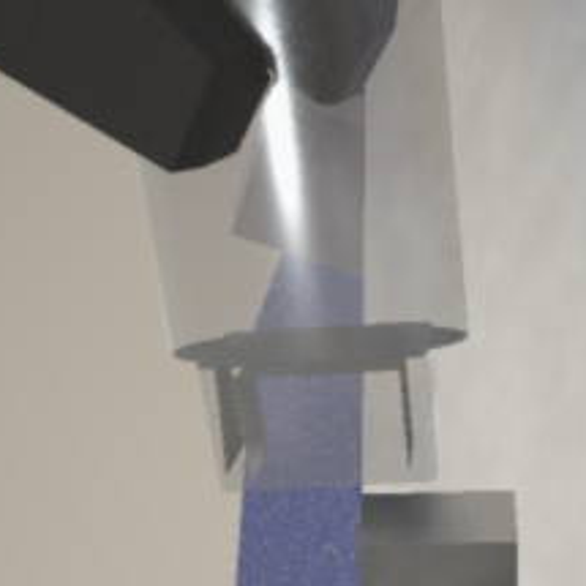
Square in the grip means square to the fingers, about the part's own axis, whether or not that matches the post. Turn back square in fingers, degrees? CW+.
+24°

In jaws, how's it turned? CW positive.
-24°

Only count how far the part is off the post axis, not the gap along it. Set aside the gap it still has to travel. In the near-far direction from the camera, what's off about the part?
It's too far from the camera.

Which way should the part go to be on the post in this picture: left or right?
right

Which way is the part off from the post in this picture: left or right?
left

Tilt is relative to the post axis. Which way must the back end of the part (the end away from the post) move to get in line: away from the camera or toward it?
Toward it

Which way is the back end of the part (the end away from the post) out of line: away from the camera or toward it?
Away from the camera
